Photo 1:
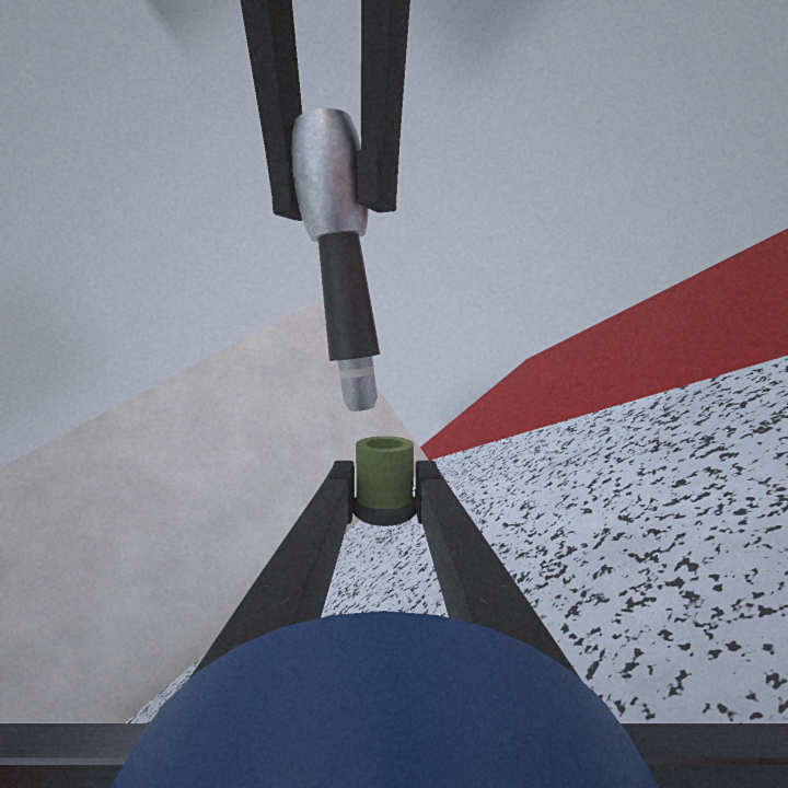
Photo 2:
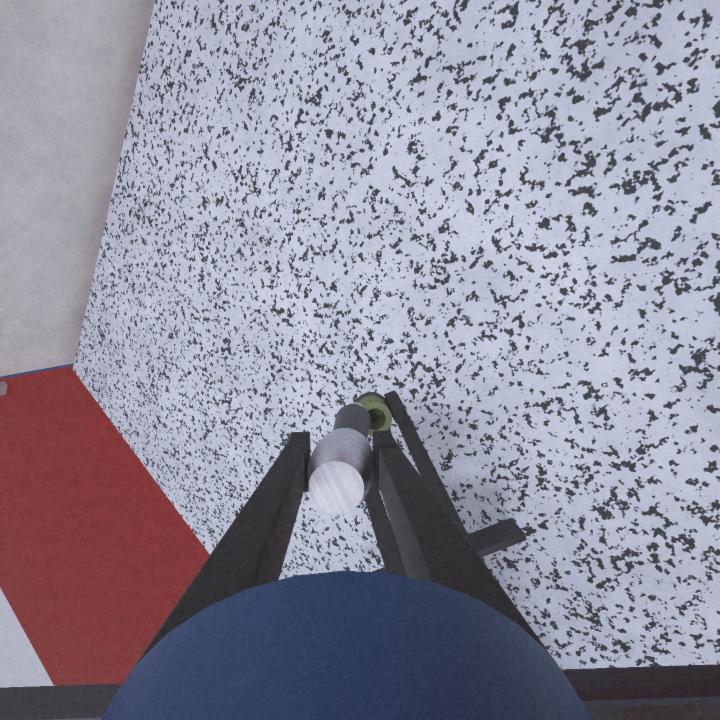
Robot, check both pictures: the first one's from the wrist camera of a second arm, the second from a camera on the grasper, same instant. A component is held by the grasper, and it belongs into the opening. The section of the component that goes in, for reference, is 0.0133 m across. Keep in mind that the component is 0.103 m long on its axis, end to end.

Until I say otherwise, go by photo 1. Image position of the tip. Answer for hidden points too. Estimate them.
[361, 408]

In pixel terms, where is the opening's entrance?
[384, 443]

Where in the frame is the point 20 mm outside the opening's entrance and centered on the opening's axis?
[384, 389]

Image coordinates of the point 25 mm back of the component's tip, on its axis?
[352, 343]

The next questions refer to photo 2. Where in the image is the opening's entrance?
[374, 419]

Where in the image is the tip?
[355, 411]

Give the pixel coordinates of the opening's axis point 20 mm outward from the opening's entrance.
[378, 428]

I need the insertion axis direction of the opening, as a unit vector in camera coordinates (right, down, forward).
[-0.05, -0.14, 0.99]

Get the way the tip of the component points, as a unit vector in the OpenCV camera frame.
[0.08, -0.16, 0.98]

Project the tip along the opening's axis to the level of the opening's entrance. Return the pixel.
[354, 407]

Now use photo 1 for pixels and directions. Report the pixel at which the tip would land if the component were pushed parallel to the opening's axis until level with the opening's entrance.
[362, 435]

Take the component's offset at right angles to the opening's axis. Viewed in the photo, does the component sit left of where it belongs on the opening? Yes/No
Yes

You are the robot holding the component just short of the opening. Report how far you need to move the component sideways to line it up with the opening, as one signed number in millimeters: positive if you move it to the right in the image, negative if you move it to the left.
+8.6 mm

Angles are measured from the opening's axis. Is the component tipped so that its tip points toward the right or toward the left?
Its tip points toward the right.

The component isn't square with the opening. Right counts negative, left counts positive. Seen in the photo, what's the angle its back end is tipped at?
7°

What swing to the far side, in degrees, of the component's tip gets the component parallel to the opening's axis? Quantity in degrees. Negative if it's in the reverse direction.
1

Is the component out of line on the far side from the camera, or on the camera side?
On the far side from the camera, 11.8 mm.

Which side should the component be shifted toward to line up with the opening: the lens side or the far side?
the lens side

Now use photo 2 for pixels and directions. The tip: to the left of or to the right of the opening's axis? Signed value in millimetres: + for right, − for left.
-12.5

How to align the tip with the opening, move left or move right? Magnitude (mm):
12.5 mm right
